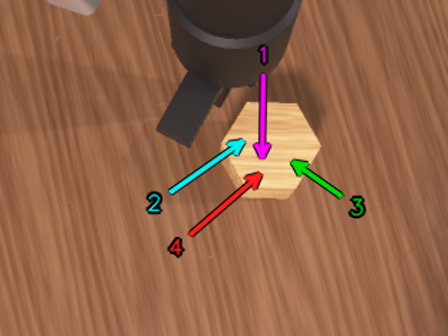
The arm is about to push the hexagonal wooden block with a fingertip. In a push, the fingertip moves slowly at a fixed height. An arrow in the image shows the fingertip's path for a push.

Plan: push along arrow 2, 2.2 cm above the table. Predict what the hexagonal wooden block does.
It slides, and turns clockwise by about 30° (seen from above).
